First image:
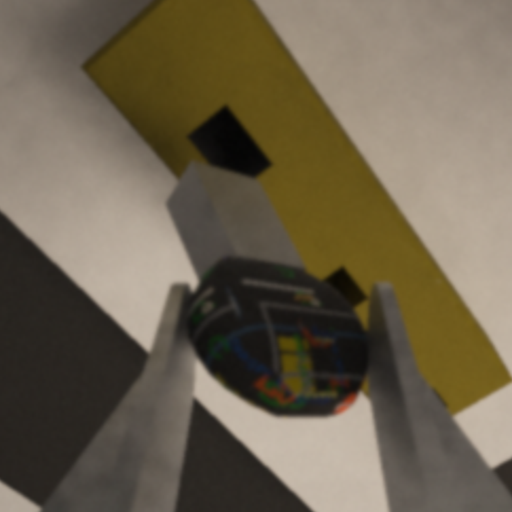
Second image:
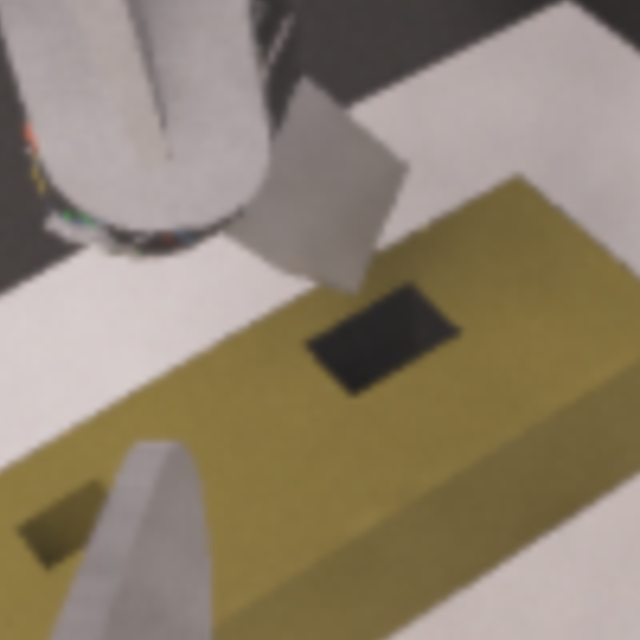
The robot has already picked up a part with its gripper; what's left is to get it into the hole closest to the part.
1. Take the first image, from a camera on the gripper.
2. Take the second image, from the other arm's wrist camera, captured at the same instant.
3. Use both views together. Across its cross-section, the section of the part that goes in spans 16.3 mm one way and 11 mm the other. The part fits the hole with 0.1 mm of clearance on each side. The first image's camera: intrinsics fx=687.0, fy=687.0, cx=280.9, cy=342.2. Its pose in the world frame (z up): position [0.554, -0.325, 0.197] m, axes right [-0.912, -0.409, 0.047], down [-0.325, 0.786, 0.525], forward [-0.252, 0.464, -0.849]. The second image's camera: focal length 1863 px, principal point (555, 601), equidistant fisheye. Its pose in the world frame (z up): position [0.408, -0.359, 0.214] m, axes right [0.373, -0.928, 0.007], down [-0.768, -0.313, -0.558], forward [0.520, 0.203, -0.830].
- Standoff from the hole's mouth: 16 mm
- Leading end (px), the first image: (211, 189)
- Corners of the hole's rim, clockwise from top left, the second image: (299, 344), (409, 281), (464, 332), (352, 398)
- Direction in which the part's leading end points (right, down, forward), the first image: [-0.38, -0.78, 0.50]
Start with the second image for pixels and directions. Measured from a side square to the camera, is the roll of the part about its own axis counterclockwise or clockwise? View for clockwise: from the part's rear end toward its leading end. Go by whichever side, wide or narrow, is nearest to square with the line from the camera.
Counterclockwise
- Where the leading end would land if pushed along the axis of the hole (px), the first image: (214, 164)
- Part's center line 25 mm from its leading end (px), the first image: (256, 281)
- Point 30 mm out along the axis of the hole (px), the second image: (364, 154)
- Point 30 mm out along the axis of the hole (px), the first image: (227, 198)
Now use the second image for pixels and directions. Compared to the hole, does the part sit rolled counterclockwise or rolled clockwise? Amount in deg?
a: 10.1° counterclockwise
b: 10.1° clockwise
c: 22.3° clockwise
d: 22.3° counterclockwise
d
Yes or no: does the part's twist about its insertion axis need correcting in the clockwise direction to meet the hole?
Yes
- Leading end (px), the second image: (347, 221)
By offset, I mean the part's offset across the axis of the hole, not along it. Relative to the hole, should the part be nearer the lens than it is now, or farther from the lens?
Nearer
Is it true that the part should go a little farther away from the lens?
No
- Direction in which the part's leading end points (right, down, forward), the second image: [0.38, 0.19, 0.91]
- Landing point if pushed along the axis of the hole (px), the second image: (357, 317)
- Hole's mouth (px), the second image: (381, 338)
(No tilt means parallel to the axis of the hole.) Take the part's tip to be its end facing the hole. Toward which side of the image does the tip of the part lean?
Right
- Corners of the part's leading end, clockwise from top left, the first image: (191, 160), (255, 178), (229, 215), (166, 201)
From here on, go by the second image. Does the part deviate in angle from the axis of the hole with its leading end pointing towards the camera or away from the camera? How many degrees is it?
19.0° away
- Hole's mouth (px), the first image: (230, 150)
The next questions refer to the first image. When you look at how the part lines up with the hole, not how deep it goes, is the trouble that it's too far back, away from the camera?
Yes
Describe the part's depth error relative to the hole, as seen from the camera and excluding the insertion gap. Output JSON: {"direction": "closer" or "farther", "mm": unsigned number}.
{"direction": "farther", "mm": 4}
